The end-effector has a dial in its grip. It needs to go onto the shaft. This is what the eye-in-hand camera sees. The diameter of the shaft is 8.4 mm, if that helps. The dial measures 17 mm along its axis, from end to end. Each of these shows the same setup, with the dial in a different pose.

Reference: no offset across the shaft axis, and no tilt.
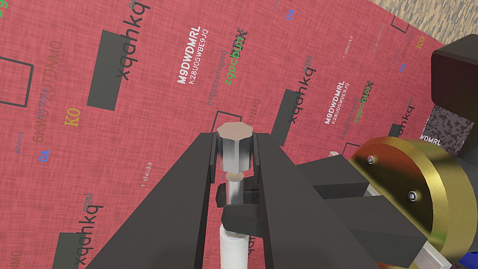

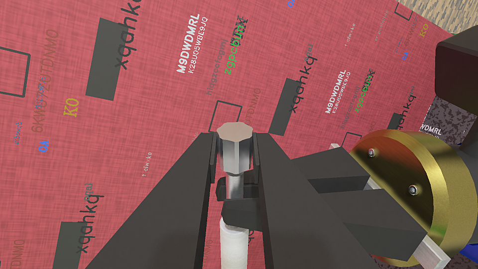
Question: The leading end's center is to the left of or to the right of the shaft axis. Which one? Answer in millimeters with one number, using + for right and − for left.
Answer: +0.1
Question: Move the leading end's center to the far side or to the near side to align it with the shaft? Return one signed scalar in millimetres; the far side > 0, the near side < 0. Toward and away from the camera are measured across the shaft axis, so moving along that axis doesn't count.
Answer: 0.0
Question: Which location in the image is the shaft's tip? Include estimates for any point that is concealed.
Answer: (234, 170)

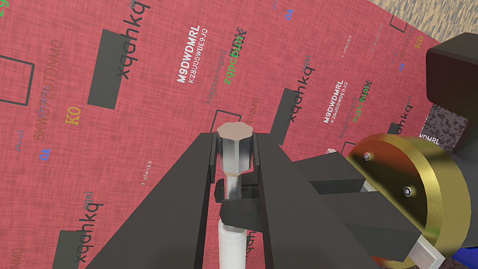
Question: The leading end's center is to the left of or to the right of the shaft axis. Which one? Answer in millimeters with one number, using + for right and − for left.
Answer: +1.0
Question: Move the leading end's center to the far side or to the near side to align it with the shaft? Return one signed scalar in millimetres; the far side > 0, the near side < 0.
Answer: +3.4
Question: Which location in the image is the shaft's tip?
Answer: (232, 171)

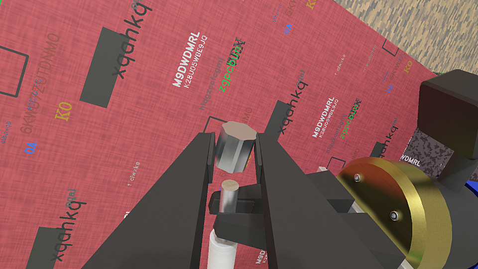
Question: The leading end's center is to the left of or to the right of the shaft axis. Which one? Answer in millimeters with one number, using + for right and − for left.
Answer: -1.7
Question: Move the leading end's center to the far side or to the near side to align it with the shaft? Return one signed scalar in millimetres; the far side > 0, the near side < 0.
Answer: +2.5
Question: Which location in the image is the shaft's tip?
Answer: (230, 185)

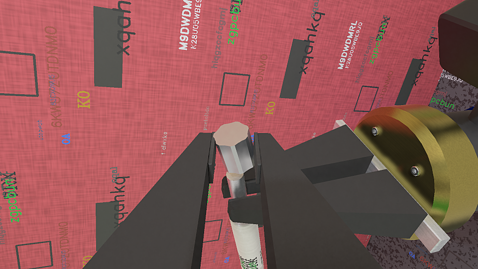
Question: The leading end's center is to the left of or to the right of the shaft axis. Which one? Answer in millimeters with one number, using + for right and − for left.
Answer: +3.3
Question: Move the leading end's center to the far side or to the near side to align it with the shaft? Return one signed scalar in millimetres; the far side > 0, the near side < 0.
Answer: +1.7
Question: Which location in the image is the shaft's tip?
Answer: (234, 173)
